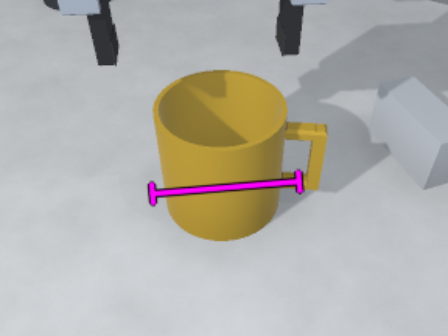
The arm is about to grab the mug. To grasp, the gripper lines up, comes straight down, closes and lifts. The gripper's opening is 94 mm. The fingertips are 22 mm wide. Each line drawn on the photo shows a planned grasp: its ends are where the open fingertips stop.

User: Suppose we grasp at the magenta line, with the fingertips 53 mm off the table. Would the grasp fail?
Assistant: Yes
